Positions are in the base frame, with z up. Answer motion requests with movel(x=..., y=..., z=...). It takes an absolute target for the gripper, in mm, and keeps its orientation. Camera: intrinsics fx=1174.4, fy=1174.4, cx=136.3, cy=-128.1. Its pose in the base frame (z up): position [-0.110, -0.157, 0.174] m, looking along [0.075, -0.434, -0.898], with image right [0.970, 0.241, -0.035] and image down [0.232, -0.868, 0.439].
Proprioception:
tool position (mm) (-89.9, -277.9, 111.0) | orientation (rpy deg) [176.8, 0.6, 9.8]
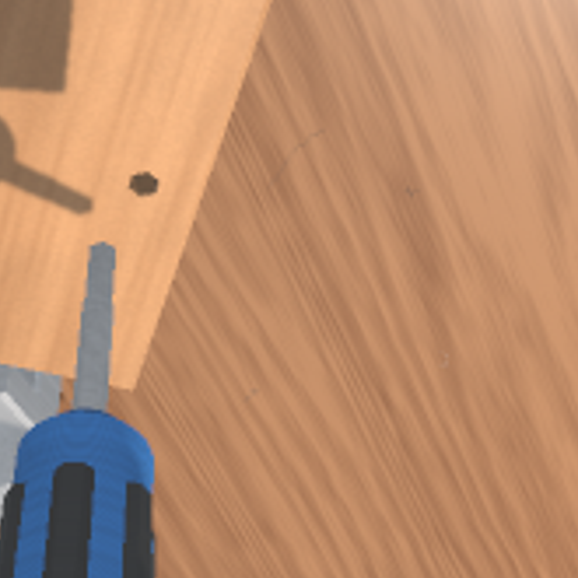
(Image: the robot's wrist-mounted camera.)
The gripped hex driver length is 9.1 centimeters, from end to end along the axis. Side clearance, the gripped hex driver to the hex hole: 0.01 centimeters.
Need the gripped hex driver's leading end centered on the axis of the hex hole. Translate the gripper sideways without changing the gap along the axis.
movel(x=-86.0, y=-270.7, z=111.0)
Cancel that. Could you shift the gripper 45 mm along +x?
movel(x=-44.9, y=-277.9, z=111.0)
